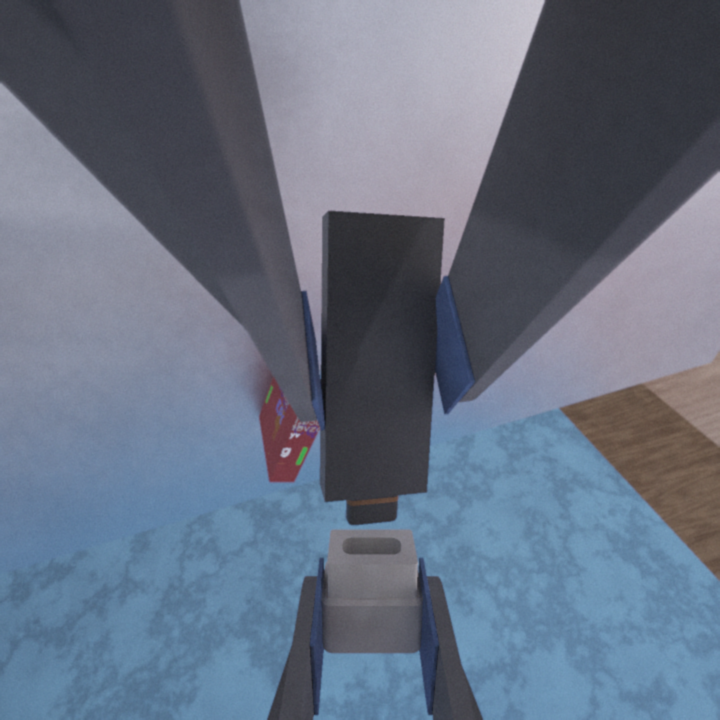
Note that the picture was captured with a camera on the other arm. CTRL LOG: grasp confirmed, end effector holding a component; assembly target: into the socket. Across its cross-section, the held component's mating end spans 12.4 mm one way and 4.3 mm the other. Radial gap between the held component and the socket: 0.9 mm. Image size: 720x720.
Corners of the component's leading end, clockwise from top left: [345, 516], [392, 511], [397, 521], [349, 526]
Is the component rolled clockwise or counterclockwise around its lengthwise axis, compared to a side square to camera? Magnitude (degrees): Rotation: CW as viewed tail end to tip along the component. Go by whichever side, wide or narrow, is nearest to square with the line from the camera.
16° counterclockwise
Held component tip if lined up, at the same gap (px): [372, 523]
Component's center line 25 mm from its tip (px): [375, 419]
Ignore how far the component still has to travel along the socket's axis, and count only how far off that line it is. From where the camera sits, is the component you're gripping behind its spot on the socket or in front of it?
Behind
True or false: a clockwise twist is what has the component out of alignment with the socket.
False
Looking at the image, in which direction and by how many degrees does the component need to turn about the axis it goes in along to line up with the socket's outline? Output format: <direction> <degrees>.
clockwise 13
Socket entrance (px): [371, 545]
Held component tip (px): [371, 518]
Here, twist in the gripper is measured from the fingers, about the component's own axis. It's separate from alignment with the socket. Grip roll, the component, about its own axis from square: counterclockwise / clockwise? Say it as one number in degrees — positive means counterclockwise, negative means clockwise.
8
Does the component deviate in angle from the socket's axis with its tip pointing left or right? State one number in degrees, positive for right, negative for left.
-2
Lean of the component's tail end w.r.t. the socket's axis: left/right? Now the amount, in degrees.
2° right
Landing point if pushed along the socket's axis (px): [371, 540]
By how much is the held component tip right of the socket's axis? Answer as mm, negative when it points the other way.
0
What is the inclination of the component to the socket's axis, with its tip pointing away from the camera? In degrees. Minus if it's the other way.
-3
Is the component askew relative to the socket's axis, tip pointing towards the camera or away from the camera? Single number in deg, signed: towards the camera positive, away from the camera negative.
3
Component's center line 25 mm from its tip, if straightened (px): [372, 421]
